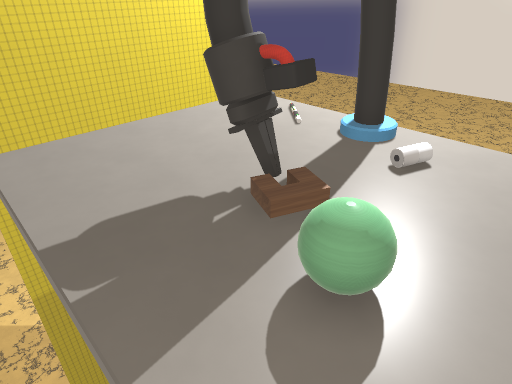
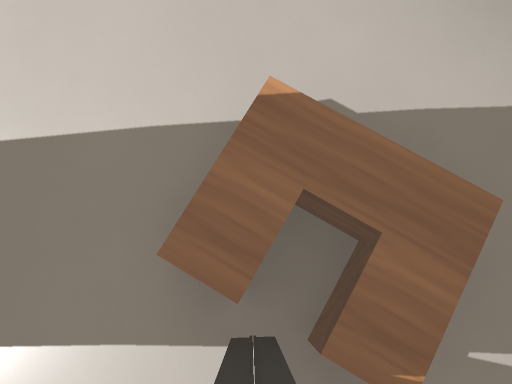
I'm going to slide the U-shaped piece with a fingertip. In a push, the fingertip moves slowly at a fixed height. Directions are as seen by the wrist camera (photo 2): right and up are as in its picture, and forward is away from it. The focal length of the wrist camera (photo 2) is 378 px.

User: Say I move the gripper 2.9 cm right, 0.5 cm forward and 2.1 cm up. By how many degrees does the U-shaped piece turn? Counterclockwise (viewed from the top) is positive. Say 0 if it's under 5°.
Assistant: 22

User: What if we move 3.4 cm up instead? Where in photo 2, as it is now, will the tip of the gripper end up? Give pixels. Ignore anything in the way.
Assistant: [253, 237]

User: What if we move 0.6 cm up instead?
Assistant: [253, 339]

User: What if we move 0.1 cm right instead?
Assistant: [258, 363]

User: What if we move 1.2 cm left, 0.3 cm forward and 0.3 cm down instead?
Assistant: [210, 369]
